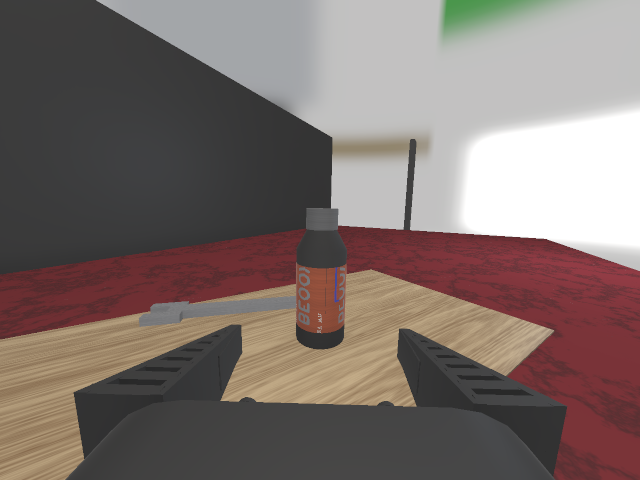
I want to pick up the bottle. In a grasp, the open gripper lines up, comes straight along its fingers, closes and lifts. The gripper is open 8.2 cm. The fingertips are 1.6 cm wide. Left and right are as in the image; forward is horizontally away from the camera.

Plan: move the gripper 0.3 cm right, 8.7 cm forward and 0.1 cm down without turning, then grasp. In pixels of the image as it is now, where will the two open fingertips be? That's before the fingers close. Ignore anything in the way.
[277, 284] and [368, 286]

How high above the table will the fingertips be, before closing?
5.1 cm

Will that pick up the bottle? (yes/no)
yes

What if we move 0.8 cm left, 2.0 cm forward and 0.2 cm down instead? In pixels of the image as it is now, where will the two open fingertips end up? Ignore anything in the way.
[239, 322] and [373, 325]

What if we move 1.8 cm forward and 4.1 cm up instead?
[250, 254] and [392, 257]

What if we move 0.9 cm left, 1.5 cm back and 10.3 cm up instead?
[198, 120] and [405, 122]

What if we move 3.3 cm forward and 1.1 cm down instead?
[258, 325] and [380, 328]

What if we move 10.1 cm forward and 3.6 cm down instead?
[277, 314] and [361, 316]

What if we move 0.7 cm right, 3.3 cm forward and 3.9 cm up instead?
[267, 253] and [395, 256]

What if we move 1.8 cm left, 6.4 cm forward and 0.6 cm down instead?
[246, 299] and [348, 302]
